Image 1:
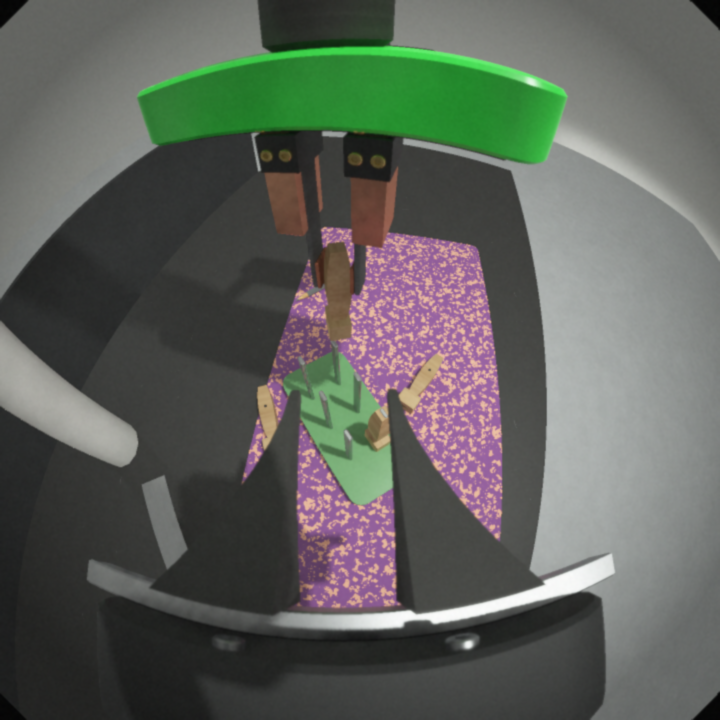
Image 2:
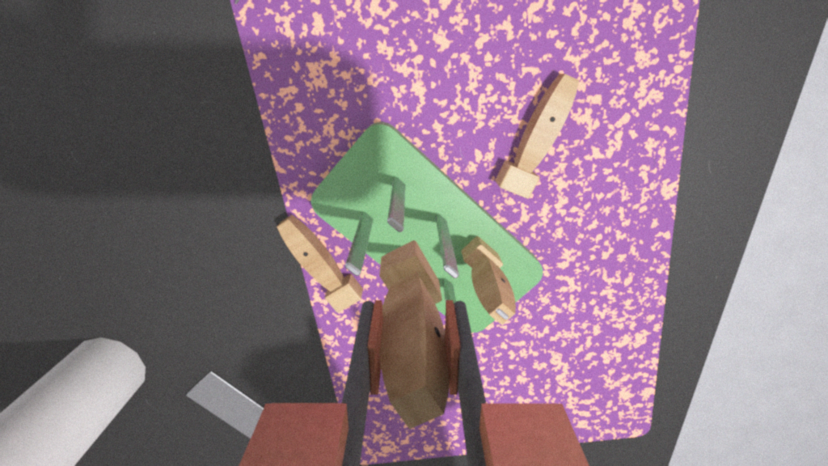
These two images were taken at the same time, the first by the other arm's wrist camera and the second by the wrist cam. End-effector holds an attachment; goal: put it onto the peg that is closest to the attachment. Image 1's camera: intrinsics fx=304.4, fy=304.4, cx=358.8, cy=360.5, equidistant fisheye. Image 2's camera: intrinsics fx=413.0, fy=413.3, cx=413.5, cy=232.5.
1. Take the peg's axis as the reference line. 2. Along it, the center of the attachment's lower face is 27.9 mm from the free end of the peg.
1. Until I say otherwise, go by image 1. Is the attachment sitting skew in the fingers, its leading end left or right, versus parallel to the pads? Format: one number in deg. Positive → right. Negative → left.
-2
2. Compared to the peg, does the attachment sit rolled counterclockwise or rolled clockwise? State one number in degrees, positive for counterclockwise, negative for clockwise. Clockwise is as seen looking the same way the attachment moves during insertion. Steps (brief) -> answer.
Across its leading end, its midline runs from [327, 330] to [348, 326]
Matched to the peg, that would run from [328, 332] to [347, 324]
So it's rolled about 19° clockwise
=> -19
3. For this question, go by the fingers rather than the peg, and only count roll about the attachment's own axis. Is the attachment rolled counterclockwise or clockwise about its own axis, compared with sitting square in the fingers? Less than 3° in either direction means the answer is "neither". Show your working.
Across its leading end, its midline runs from [327, 330] to [348, 326]
Square in the fingers, that would run from [328, 325] to [348, 330]
So it's rolled about 28° counterclockwise
=> counterclockwise
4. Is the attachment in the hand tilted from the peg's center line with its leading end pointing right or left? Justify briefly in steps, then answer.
Leading end at [338, 328]
50 mm back along its center line: [337, 270]
If it were straight, that would be at [334, 272]
The difference has a component of 3.0 px right
At about 1.91 px/mm, that's 3.0 / 1.91 = 1.6 mm
Its rear end leans asin(1.6 / 50) = 2° that way, so its leading end points left
=> left
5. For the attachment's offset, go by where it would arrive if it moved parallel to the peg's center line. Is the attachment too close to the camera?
Yes.
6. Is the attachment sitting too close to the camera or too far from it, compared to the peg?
Too close
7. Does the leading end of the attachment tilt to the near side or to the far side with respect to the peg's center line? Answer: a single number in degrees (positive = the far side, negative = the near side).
-1
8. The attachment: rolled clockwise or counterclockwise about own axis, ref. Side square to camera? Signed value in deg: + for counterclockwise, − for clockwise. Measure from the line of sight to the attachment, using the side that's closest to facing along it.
10
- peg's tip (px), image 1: [334, 342]
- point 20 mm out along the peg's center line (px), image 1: [332, 326]
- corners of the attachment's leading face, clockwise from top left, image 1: [325, 319], [345, 315], [351, 338], [330, 341]
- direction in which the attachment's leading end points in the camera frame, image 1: [-0.05, 0.52, 0.85]
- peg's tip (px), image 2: [395, 225]
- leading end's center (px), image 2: [410, 269]
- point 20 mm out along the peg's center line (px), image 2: [393, 245]
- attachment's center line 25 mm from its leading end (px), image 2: [412, 305]
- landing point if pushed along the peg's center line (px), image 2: [410, 238]
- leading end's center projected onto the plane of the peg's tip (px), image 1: [339, 350]
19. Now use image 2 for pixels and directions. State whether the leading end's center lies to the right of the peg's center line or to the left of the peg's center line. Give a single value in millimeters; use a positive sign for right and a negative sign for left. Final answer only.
6.4
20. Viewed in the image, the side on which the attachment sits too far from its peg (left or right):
Right
